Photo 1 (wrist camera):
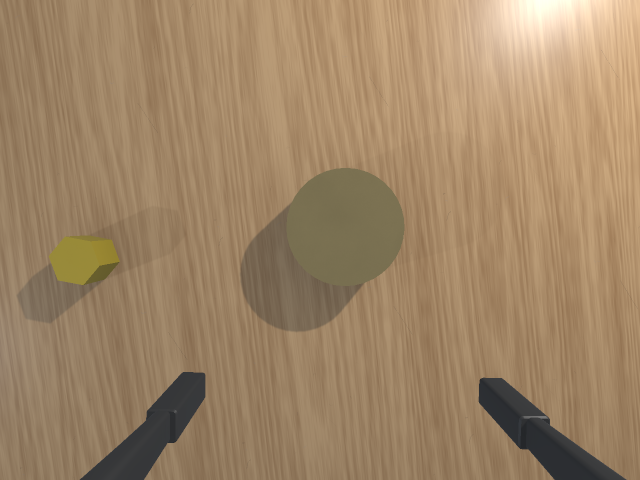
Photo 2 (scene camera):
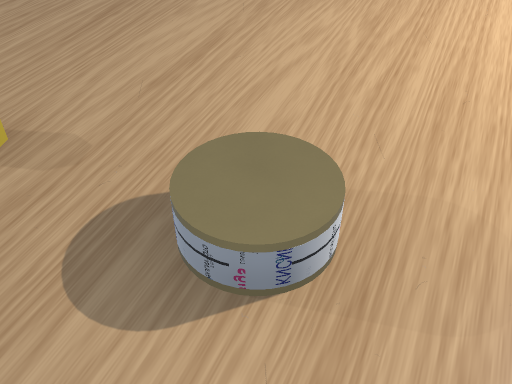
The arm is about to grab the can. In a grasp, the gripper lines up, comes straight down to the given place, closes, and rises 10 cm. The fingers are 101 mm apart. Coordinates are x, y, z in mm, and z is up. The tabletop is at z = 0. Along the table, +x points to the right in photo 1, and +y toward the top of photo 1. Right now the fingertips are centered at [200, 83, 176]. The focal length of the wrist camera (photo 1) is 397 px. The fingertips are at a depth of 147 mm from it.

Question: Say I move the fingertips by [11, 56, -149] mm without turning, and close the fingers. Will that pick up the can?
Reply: Yes

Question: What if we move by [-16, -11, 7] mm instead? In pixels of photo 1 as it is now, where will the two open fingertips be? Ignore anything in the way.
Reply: [155, 422] and [440, 428]

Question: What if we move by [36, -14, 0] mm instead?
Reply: [303, 422] and [574, 427]

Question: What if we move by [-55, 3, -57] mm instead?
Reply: [130, 335] and [327, 338]

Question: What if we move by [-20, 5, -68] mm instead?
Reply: [204, 324] and [391, 328]

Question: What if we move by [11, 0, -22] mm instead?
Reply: [245, 364] and [482, 369]

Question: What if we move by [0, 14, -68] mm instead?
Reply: [241, 309] and [428, 312]

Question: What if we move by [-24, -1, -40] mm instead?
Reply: [179, 352] and [393, 356]
